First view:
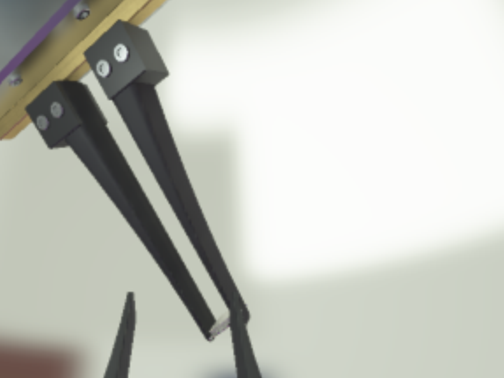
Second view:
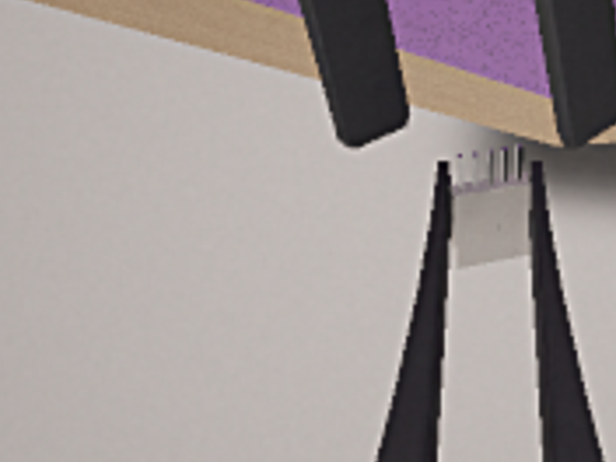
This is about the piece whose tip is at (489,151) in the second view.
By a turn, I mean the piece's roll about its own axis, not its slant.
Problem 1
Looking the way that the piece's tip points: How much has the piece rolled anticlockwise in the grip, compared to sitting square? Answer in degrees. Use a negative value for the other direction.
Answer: -14.3

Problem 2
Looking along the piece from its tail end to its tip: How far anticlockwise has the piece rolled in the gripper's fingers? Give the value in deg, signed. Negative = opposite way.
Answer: -14.3
